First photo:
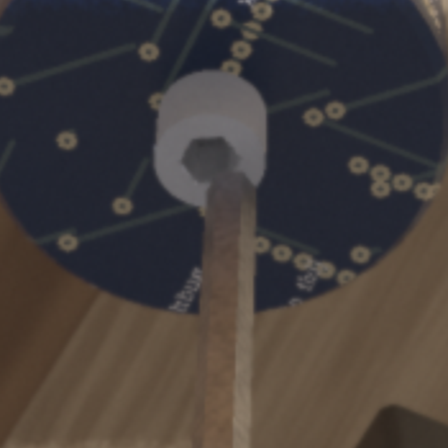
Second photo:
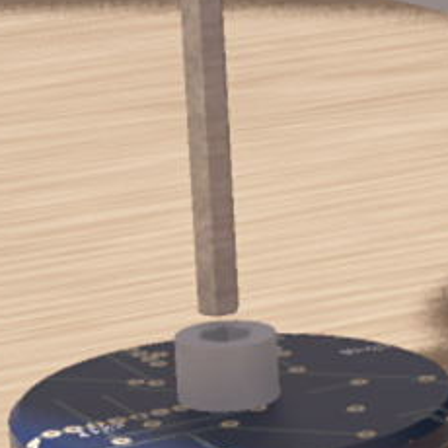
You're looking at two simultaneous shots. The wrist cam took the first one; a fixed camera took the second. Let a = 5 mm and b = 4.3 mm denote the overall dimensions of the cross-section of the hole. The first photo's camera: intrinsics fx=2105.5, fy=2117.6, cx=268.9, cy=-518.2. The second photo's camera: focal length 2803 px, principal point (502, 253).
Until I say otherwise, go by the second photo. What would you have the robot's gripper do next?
Shift the held workpiece 2 mm closer to the camera. Then slide it straight in.
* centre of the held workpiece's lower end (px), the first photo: (231, 187)
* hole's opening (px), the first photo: (209, 161)
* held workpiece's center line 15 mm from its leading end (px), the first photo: (225, 318)
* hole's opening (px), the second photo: (225, 333)
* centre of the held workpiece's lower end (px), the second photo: (218, 311)
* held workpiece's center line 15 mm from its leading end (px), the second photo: (209, 149)
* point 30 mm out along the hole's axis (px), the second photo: (207, 3)
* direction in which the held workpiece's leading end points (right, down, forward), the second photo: [0.03, 0.97, 0.25]
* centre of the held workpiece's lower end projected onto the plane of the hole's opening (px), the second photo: (219, 327)
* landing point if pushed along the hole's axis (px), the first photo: (232, 175)
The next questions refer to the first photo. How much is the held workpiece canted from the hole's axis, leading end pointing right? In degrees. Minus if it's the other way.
0.0
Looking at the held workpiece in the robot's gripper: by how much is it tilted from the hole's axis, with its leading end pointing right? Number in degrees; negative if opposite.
0.0
